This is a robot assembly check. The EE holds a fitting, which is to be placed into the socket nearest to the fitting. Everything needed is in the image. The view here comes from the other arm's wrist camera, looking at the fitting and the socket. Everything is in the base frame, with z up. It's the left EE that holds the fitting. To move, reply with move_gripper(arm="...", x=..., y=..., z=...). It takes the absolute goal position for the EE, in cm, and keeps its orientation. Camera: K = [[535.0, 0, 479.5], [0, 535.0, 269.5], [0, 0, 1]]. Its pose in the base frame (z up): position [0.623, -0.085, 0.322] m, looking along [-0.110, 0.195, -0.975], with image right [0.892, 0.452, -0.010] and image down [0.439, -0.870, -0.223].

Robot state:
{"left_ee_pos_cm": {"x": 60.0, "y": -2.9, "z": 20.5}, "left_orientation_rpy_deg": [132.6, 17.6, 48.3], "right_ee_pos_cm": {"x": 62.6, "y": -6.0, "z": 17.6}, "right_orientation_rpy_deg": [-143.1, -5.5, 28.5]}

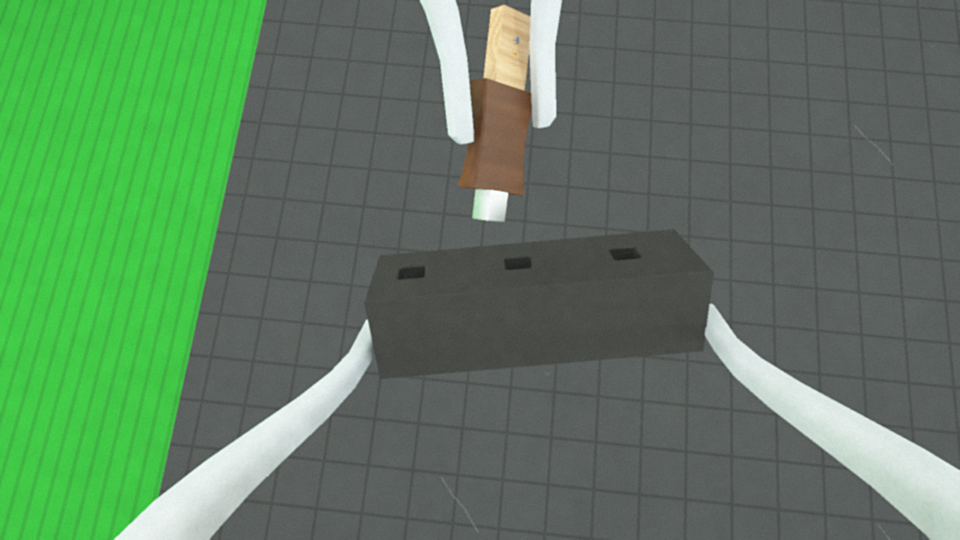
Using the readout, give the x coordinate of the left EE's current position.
60.0
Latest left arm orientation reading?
[132.6, 17.6, 48.3]
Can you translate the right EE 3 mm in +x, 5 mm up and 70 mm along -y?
move_gripper(arm="right", x=62.9, y=-13.0, z=18.1)
